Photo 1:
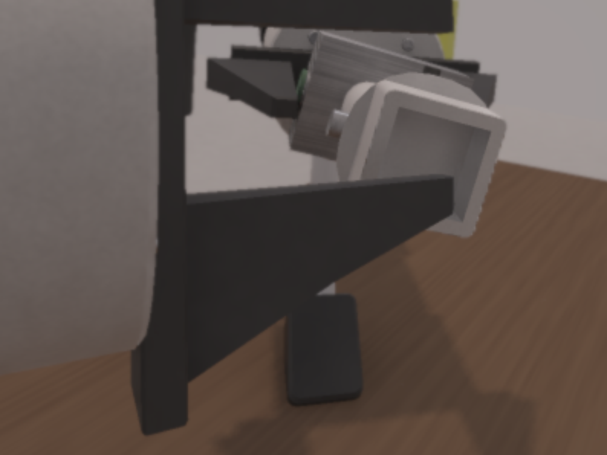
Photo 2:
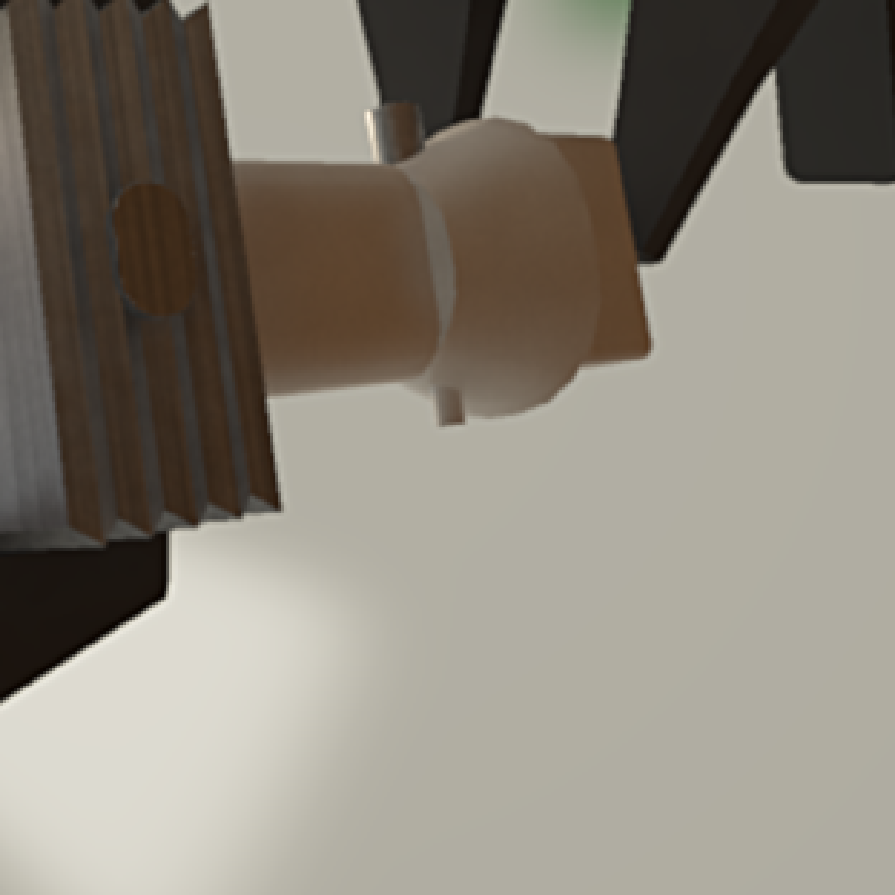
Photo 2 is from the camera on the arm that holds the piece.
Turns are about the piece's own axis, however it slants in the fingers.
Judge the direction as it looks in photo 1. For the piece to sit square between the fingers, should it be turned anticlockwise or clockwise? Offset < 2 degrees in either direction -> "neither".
anticlockwise
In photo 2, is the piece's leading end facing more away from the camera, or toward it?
away
